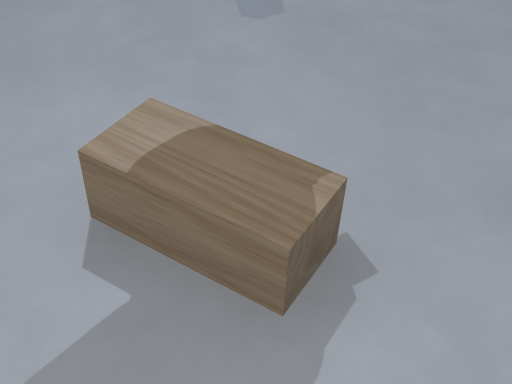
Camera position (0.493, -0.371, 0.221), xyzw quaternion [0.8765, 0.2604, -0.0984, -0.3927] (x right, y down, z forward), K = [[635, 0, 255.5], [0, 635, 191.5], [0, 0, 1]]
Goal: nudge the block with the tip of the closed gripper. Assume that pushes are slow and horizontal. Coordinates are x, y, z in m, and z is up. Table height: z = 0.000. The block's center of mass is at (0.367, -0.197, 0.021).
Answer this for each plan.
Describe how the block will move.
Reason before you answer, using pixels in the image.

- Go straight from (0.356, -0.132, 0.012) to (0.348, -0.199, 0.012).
Center of mass: (211, 198)
Path: (264, 135) to (178, 198)
Looking along the push, its line passes 0.018 m right of the center of mass.
Pushing on the right turns it counterclockwise.
Answer: It slides, and turns counterclockwise by about 35° (seen from above).
